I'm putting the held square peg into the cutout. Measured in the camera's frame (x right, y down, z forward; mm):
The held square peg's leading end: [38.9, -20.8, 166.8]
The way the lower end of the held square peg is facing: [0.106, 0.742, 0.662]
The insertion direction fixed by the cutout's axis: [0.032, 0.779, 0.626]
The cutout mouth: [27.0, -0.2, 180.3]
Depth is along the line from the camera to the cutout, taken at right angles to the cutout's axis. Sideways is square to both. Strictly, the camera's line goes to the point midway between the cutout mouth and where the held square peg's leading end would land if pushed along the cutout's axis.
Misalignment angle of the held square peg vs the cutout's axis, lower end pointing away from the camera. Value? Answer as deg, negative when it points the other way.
4

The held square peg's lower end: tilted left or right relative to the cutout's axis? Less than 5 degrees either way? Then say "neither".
neither

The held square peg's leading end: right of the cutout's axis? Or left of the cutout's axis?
Right

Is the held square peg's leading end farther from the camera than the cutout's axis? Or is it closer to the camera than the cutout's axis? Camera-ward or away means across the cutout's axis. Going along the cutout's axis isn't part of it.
Farther
